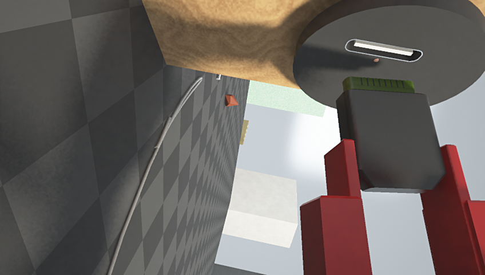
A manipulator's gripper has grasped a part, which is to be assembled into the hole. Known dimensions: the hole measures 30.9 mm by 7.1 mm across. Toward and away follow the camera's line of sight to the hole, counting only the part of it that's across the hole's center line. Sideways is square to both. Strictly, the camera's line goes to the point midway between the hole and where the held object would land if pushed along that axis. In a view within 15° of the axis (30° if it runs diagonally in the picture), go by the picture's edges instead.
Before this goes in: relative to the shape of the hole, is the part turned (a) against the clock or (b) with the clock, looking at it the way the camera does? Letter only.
b

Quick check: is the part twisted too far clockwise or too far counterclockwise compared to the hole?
clockwise

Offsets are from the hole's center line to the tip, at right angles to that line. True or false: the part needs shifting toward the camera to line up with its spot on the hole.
True

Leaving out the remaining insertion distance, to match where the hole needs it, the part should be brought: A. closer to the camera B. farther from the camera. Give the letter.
A

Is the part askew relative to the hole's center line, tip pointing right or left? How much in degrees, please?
Left, 9.8 degrees

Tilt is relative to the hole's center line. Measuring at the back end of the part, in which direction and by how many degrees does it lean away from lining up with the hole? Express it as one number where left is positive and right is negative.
-9.8°
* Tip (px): (377, 82)
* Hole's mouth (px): (383, 50)
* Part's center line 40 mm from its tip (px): (393, 173)
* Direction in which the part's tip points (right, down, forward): [0.01, -0.93, 0.36]
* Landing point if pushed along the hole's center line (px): (378, 59)
